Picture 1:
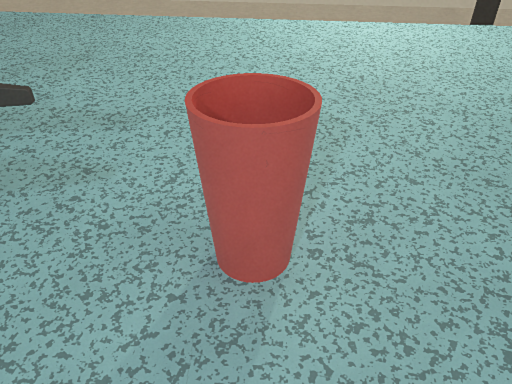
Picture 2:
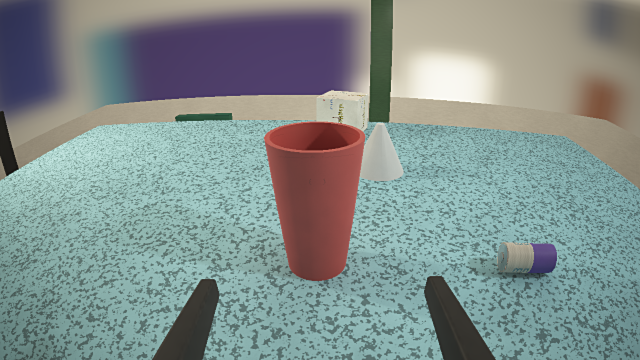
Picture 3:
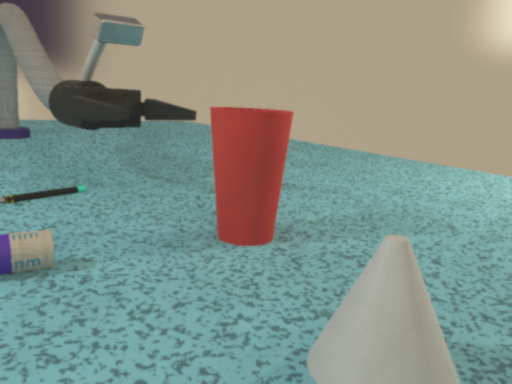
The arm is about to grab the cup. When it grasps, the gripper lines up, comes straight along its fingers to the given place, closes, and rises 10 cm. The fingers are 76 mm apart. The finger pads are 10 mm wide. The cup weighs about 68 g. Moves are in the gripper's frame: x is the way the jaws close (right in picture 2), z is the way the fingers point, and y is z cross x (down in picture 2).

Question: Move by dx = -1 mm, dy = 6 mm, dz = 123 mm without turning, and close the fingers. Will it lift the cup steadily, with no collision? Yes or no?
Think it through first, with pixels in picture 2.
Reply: Open fingertips: (263, 168) and (373, 166)
Their height above the table: 90 mm
Way in: clear.
The fingers overlap it by 24 mm from their tips.
Width at the pads: 62 mm
Once gripped, the pads press on it about 20° from head-on.
Weight: about 68 g
Center of mass: (316, 206)
The pads can hold that.
Answer: Yes
